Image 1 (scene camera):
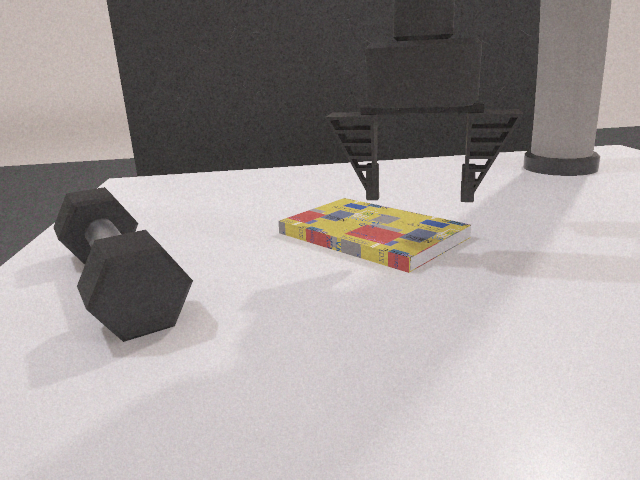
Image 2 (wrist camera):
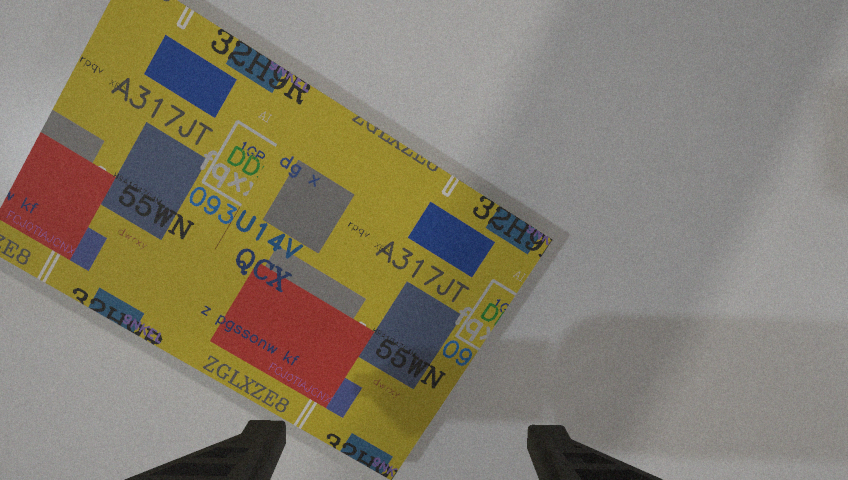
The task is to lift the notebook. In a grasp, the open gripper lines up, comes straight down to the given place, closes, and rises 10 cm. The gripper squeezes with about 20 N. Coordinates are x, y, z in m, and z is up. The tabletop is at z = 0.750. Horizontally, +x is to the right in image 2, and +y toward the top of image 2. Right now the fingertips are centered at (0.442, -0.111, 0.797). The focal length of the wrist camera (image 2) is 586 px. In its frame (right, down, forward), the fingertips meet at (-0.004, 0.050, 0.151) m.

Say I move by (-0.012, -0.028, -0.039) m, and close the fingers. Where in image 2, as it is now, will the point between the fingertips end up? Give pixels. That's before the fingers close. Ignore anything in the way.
(372, 456)

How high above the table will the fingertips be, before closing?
0.008 m

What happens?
It slips out as the fingers close.
